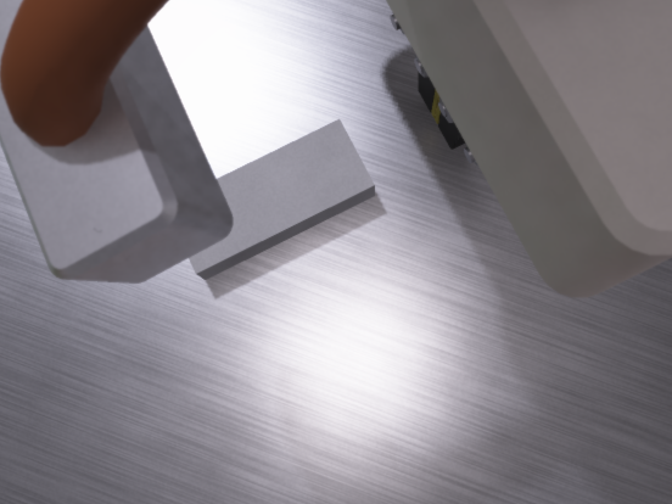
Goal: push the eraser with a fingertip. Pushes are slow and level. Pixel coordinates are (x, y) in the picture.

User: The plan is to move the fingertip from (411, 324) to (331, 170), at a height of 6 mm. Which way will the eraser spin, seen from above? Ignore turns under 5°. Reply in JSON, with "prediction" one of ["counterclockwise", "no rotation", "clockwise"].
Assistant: {"prediction": "counterclockwise"}
